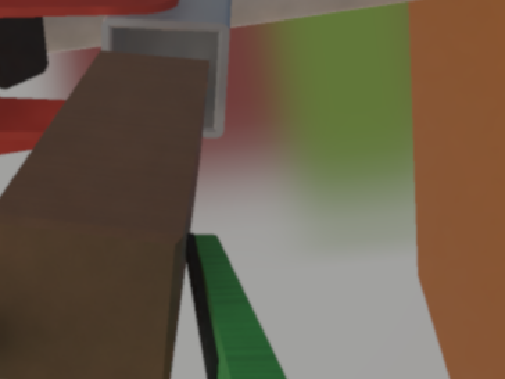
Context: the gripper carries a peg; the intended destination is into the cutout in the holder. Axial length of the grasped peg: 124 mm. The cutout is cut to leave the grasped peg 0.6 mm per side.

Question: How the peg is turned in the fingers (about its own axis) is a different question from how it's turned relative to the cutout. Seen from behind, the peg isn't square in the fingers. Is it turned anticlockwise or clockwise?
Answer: clockwise
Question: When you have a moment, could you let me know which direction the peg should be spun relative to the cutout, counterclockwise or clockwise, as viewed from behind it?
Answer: Counterclockwise
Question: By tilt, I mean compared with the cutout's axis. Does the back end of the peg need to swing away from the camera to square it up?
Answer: Yes
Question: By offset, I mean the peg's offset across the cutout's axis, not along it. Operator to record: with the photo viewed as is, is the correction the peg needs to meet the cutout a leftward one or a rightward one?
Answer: Rightward
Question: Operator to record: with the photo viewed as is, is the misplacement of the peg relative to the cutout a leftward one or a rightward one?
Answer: Leftward
